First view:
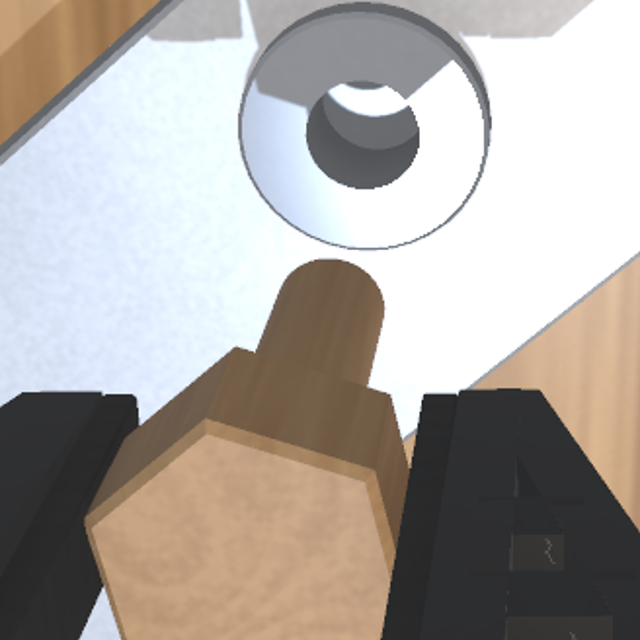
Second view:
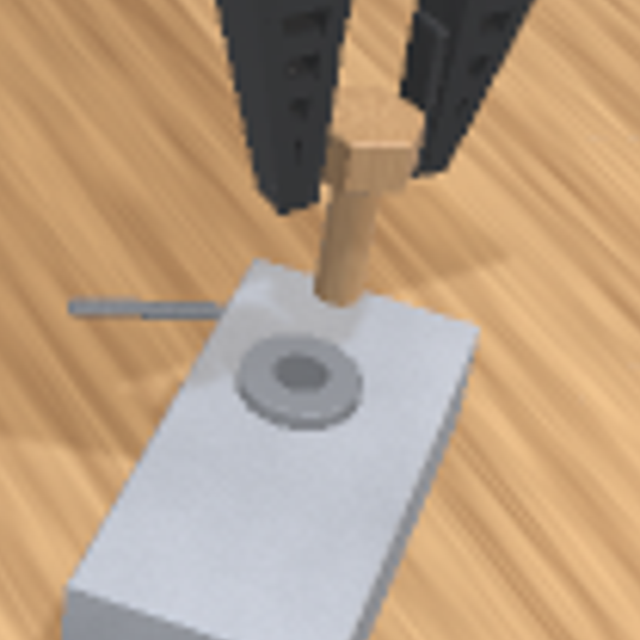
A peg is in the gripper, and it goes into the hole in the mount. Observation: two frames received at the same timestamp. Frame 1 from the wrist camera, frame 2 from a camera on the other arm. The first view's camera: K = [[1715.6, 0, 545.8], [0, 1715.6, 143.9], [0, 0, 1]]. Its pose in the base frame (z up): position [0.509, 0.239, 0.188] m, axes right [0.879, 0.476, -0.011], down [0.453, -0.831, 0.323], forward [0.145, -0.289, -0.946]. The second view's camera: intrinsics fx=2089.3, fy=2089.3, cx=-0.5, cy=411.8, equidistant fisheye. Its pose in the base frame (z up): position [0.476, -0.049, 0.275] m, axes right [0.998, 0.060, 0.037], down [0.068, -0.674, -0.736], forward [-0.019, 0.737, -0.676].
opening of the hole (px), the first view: [363, 135]
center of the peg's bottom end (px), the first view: [330, 308]
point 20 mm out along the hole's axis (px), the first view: [329, 232]
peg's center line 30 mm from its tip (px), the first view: [253, 556]
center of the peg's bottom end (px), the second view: [337, 291]
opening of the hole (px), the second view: [301, 373]
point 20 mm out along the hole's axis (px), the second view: [318, 272]
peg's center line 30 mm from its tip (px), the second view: [367, 123]
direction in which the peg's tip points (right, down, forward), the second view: [-0.04, 0.74, 0.68]
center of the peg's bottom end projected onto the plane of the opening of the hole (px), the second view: [318, 394]
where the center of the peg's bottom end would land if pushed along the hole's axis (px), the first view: [364, 199]

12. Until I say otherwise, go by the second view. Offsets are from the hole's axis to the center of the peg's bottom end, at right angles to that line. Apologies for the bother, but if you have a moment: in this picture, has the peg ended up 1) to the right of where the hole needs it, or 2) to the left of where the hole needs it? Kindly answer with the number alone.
1

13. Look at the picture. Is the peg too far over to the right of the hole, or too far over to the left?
right

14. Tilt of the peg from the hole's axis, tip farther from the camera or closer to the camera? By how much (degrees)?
0 deg

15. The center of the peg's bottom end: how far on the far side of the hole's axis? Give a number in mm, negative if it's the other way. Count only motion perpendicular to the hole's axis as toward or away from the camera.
-4.1

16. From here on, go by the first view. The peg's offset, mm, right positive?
1.7 mm

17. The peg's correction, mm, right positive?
-1.7 mm
